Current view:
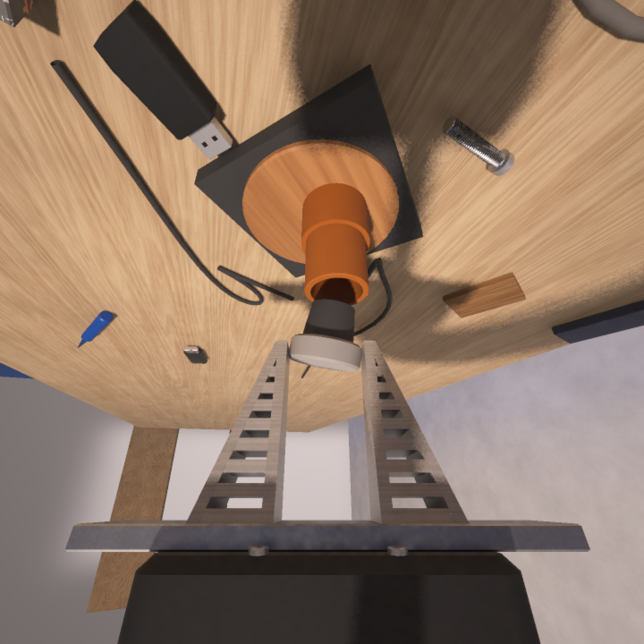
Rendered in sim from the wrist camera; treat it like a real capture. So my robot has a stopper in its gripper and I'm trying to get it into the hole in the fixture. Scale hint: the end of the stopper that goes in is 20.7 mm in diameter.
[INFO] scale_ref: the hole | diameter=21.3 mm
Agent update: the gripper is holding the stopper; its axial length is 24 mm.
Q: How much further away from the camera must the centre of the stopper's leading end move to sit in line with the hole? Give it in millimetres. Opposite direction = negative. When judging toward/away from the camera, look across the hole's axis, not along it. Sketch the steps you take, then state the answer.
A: Leading end at (333, 307), hole at (336, 292)
Gap along the axis ≈ 3.7 mm
Pushed straight in, it lands at (333, 299)
Its miss has a component of 6.8 px away from the camera
Scale that way ≈ 1.24 px/mm
Offset = 6.8 / 1.24 = 5.5 mm
Answer: -5.5
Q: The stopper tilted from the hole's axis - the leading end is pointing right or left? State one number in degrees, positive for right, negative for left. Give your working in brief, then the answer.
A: Leading end at (333, 307)
20 mm back along its center line: (325, 354)
If it were straight, that would be at (334, 352)
The difference has a component of 9.7 px left
At about 2.53 px/mm, that's 9.7 / 2.53 = 3.8 mm
Its tail end leans asin(3.8 / 20) = 11° that way, so its leading end points right
Answer: +11
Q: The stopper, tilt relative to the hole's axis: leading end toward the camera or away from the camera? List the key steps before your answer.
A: Leading end at (333, 307)
20 mm back along its center line: (325, 354)
If it were straight, that would be at (334, 352)
The difference has a component of 3.2 px away from the camera
At about 0.86 px/mm, that's 3.2 / 0.86 = 3.7 mm
Its tail end leans asin(3.7 / 20) = 11° that way, so its leading end points toward the camera
Answer: toward
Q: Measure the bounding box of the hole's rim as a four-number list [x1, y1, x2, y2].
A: [310, 277, 363, 305]
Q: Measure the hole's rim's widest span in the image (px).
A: 52 px
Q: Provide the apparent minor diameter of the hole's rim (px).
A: 28 px
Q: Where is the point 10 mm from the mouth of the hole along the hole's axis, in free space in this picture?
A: (337, 314)
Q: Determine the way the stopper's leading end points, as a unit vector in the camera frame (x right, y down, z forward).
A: [0.18, -0.96, 0.23]
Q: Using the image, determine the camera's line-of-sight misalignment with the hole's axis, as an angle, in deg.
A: 59°
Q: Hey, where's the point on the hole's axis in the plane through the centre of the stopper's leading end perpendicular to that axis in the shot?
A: (336, 300)
